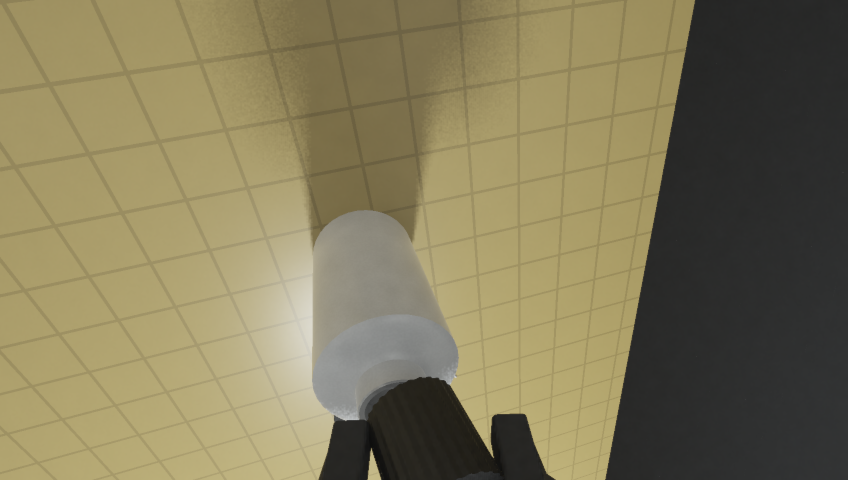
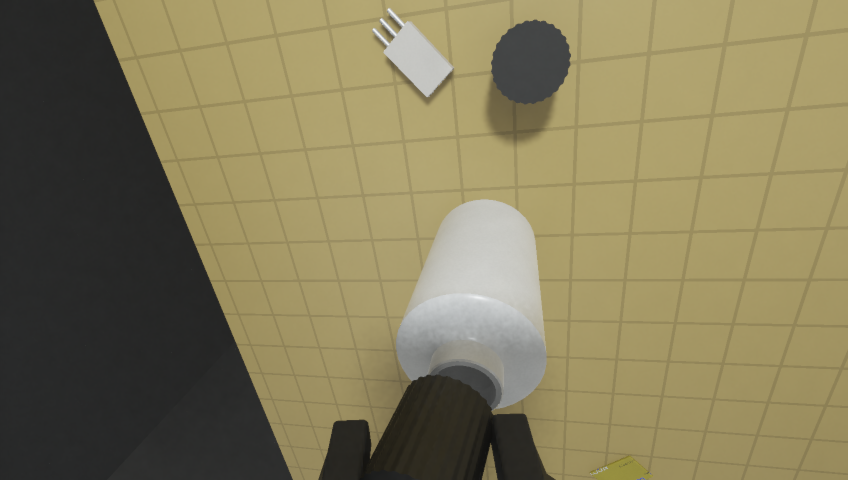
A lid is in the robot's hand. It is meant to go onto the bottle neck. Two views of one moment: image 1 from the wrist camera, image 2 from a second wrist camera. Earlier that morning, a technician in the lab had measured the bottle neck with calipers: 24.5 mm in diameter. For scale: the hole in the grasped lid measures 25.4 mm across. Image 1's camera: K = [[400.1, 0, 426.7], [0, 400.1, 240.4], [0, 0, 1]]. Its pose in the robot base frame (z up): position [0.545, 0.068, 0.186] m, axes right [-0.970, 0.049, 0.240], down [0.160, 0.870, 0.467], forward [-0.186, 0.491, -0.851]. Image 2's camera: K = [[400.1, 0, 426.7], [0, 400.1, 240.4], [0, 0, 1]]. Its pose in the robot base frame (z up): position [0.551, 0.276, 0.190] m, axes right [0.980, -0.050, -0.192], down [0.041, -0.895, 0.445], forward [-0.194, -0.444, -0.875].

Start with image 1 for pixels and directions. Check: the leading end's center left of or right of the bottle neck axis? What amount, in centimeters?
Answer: Right, 0.4 cm

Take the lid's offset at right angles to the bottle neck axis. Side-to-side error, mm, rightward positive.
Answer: 4 mm

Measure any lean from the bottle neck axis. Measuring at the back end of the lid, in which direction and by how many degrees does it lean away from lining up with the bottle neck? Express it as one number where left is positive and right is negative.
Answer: -8.8°

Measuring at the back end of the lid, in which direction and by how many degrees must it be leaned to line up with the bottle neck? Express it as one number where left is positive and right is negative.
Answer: +8.8°

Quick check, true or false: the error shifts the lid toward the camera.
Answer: True

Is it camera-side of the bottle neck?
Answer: Yes.
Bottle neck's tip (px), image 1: (396, 408)
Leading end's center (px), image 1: (411, 413)
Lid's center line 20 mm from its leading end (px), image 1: (438, 472)
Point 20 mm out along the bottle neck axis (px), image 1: (408, 467)
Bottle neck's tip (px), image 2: (463, 389)
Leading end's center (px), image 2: (448, 411)
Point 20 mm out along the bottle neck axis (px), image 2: (455, 447)
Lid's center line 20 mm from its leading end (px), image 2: (425, 470)
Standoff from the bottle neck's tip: 0.6 cm
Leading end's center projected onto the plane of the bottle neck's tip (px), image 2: (450, 396)
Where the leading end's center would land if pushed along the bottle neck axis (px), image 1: (407, 398)

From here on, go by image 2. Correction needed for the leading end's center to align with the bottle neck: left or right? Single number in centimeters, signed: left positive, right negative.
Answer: -0.4

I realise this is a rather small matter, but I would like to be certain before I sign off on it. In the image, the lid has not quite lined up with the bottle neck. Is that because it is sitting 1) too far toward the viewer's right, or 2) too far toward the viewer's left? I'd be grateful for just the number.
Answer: 2
